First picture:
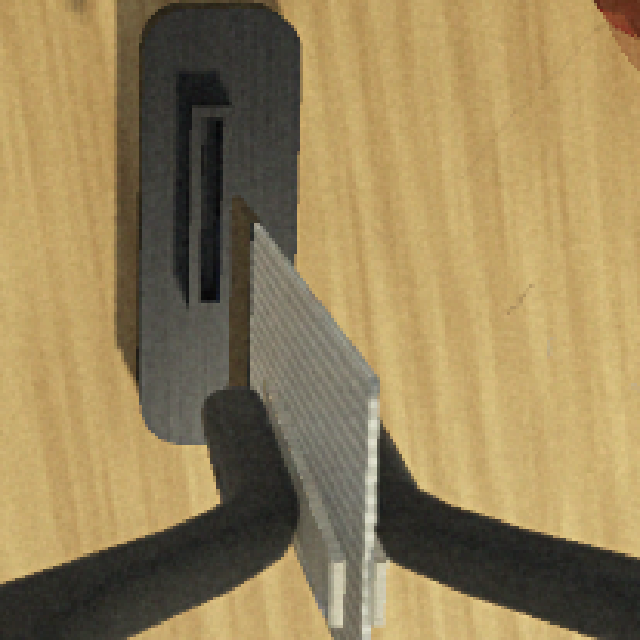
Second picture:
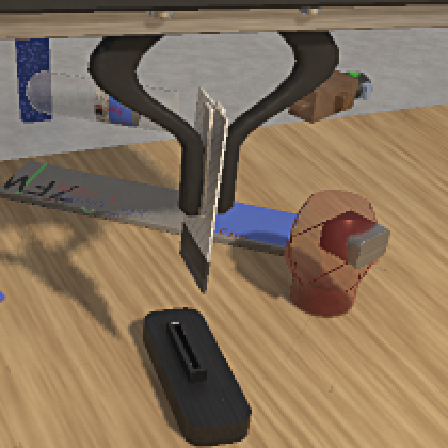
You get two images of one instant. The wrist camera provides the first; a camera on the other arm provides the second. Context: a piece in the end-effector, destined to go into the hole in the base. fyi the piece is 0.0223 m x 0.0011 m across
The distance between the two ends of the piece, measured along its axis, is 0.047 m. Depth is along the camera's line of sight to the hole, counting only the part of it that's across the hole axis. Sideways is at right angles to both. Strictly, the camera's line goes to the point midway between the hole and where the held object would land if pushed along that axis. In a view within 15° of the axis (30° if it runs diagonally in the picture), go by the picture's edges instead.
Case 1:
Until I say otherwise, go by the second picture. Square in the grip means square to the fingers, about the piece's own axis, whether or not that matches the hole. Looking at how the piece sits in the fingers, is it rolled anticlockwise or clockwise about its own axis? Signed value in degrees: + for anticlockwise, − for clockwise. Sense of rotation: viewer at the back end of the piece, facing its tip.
0

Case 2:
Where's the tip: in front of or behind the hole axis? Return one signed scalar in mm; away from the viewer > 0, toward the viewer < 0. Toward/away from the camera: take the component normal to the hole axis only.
-2.1

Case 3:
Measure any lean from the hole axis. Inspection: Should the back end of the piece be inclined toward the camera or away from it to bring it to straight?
The back end should be inclined 2° toward the camera.

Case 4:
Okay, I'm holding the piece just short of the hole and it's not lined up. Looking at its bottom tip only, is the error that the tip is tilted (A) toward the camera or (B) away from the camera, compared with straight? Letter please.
A
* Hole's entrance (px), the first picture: [211, 211]
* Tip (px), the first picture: [234, 302]
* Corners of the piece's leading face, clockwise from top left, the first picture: [231, 197], [241, 196], [237, 405], [227, 405]
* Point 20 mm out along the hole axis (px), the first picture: [232, 263]
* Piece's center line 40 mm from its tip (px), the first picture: [338, 487]
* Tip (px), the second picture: [192, 272]
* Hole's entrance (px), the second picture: [186, 344]
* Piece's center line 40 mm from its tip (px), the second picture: [209, 132]
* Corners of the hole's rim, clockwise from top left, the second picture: [172, 323], [179, 322], [200, 367], [194, 368]
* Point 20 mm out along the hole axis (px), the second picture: [190, 288]
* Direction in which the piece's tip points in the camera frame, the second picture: [-0.11, 0.76, 0.64]
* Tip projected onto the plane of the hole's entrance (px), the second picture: [186, 348]
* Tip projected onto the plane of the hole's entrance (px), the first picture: [205, 227]

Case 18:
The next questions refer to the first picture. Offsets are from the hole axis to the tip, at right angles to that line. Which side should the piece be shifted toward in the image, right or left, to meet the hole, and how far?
Right, 1.3 mm

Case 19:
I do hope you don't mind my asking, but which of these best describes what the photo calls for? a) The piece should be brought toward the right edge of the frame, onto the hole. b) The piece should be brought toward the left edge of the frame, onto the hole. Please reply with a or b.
a
